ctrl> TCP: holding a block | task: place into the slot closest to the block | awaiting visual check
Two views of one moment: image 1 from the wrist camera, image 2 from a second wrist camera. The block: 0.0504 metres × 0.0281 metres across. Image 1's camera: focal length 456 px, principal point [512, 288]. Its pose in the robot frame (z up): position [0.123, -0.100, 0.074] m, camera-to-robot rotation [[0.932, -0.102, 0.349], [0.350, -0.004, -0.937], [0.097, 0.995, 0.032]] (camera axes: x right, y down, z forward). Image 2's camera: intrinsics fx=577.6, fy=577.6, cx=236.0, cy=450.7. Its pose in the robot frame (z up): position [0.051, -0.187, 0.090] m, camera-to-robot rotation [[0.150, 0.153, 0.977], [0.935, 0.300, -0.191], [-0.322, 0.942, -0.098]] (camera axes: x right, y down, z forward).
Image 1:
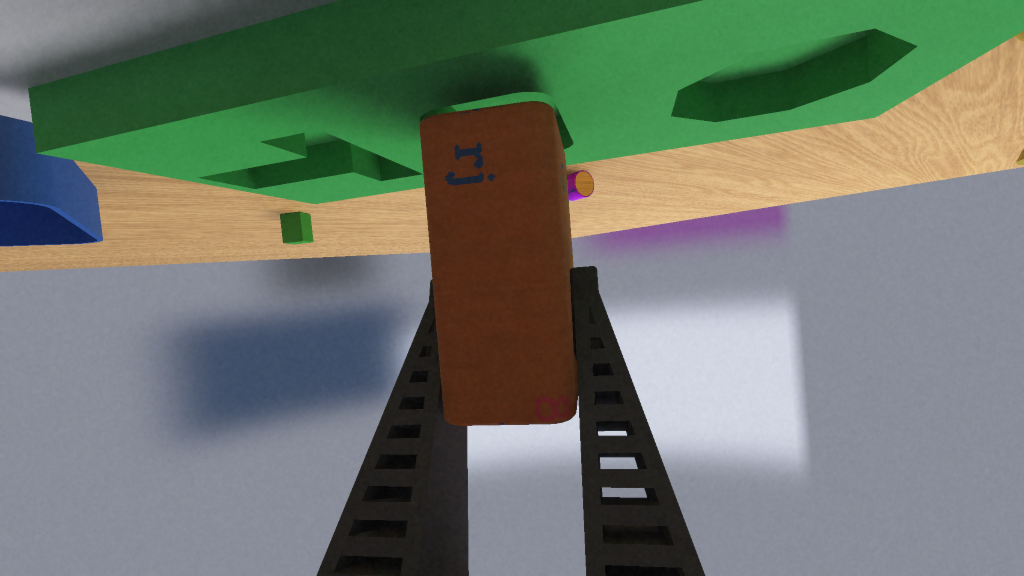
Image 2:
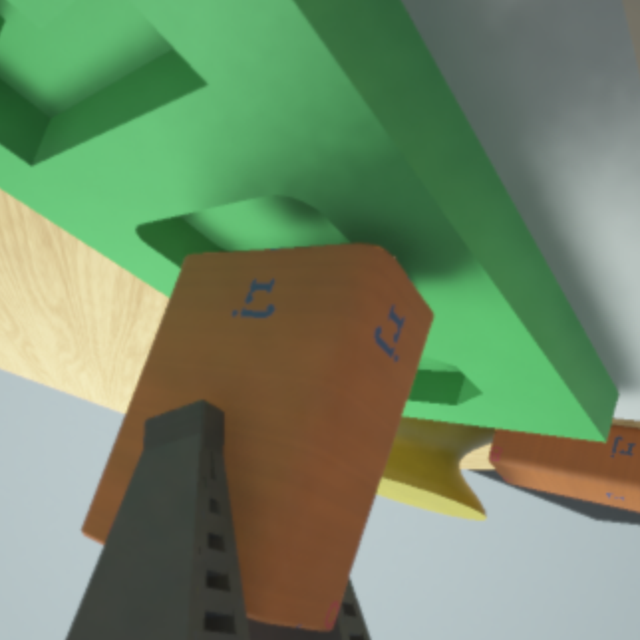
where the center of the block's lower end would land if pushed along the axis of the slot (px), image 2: [312, 255]
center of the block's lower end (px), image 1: [503, 141]
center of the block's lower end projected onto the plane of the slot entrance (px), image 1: [501, 114]

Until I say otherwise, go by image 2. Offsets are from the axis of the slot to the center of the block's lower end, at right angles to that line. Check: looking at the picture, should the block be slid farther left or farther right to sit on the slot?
Farther left
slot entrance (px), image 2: [248, 254]
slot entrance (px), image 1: [507, 134]

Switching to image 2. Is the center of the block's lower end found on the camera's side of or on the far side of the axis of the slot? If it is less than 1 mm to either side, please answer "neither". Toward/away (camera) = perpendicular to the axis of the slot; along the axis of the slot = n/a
camera's side

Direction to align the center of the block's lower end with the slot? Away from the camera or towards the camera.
away
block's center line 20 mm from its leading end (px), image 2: [270, 374]
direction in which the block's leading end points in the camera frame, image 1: [-0.08, -1.00, -0.04]
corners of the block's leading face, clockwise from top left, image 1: [415, 117], [547, 98], [563, 157], [476, 168]
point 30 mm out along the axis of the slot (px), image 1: [517, 239]

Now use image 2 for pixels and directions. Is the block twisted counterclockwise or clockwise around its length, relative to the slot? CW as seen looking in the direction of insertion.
clockwise
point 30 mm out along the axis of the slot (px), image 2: [204, 379]
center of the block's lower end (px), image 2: [302, 285]

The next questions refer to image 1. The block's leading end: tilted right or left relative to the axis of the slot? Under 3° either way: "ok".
ok
